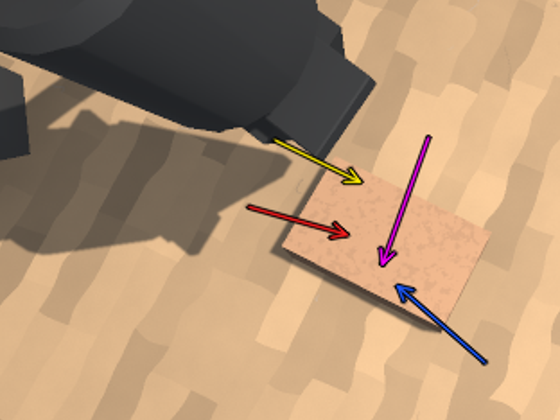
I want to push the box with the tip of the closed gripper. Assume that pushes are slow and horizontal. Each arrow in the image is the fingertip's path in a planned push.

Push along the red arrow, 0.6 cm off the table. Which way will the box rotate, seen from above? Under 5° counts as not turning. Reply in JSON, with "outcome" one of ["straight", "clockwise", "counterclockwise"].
{"outcome": "straight"}

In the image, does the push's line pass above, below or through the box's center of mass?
Through it

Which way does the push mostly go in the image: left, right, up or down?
right

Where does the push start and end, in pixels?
From [248, 206] to [346, 234]
